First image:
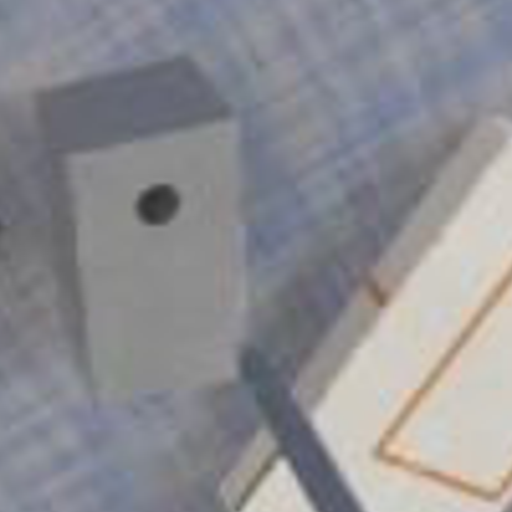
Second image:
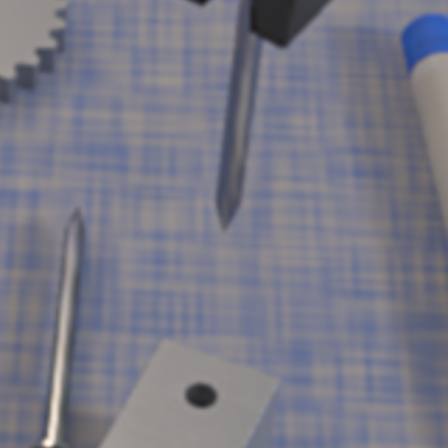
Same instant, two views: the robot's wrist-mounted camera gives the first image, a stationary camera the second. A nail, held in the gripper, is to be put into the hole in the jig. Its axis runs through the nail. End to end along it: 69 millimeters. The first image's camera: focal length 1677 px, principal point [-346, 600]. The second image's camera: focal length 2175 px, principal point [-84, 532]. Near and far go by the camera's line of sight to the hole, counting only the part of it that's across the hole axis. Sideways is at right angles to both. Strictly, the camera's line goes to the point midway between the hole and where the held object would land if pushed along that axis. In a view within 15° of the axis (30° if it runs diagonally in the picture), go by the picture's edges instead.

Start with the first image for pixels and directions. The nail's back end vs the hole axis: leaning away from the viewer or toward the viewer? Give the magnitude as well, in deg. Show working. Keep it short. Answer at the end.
Tip at [241, 342]
30 mm back along its center line: [317, 472]
If it were straight, that would be at [317, 472]
The difference has a component of 0.1 px toward the viewer
At about 7.18 px/mm, that's 0.1 / 7.18 = 0.0 mm
Its back end leans asin(0.0 / 30) = 0° that way
=> 0°

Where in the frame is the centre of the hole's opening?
[158, 205]

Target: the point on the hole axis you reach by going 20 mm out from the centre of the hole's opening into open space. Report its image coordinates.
[193, 266]

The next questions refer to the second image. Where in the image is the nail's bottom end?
[224, 230]

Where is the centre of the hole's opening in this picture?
[201, 395]

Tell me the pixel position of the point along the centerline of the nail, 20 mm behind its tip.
[235, 143]

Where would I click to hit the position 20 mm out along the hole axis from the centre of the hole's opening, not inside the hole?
[210, 322]

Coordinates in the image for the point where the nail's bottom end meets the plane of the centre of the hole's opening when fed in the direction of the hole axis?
[202, 393]

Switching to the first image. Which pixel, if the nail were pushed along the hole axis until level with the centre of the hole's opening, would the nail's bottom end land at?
[158, 201]
